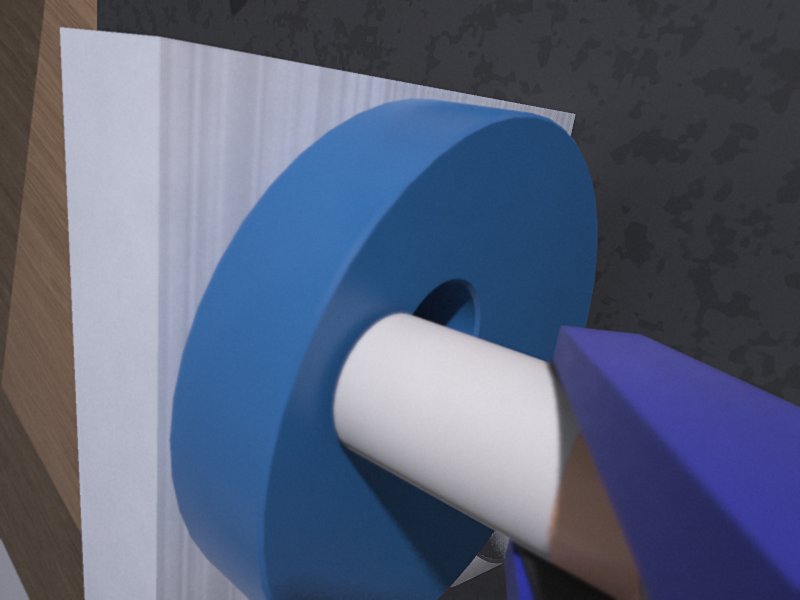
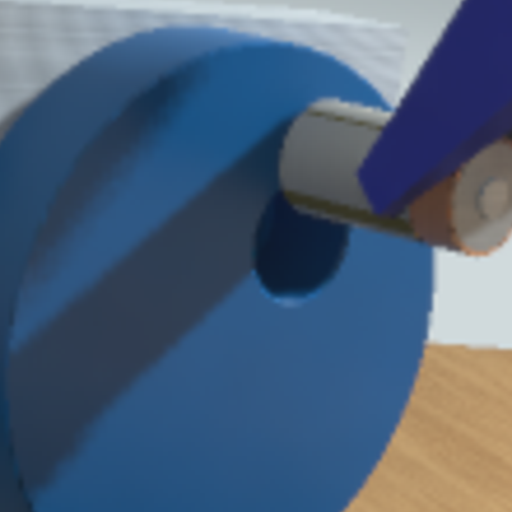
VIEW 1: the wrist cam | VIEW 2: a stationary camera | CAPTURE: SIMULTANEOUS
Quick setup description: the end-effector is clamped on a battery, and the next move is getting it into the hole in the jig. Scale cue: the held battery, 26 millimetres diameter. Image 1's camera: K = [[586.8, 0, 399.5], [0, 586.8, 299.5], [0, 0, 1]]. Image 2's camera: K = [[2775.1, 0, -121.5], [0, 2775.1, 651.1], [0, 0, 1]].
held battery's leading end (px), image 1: [384, 382]
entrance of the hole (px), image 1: [439, 349]
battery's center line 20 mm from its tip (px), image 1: [478, 424]
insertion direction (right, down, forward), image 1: [-0.77, -0.31, 0.57]
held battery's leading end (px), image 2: [319, 156]
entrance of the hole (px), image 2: [302, 239]
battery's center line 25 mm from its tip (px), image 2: [402, 176]
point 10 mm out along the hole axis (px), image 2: [332, 248]
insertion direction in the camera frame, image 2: [-0.57, -0.31, 0.76]
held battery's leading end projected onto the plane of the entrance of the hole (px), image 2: [313, 155]
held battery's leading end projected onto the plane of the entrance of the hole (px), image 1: [376, 378]
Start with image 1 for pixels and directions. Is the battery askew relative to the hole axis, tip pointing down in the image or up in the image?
down
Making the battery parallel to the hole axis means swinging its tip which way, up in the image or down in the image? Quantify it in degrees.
3° up
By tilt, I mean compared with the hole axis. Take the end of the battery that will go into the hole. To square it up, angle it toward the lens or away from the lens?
Toward the lens
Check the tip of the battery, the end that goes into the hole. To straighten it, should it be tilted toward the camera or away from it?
Toward the camera
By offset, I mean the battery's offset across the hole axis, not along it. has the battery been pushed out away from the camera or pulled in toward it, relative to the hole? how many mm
pulled in toward the camera, 16.6 mm
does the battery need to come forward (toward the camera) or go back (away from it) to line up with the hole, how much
back, 16.6 mm
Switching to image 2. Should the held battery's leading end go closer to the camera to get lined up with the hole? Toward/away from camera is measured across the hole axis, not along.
no
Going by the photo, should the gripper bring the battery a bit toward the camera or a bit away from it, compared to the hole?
A bit away from the camera, 4.2 mm.
